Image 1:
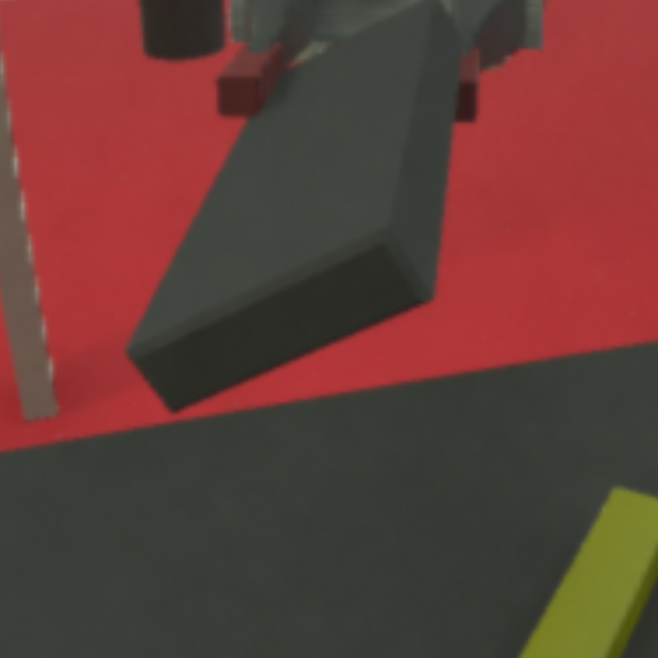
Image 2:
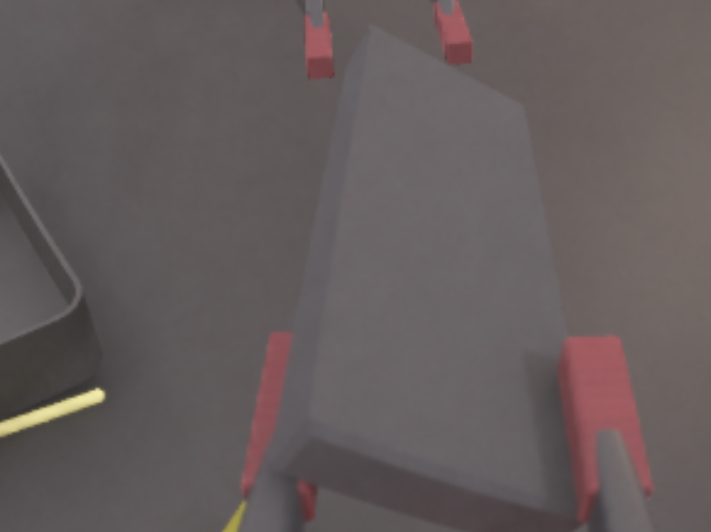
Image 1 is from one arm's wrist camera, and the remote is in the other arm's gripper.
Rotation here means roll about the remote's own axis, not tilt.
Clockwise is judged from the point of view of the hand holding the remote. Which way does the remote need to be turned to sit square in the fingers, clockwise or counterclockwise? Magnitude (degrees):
Counterclockwise, 29 degrees
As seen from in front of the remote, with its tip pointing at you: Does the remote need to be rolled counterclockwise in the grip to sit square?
No
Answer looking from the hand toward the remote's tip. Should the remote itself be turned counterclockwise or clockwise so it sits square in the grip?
Counterclockwise
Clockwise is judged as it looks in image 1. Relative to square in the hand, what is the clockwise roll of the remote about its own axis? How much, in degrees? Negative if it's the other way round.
-29
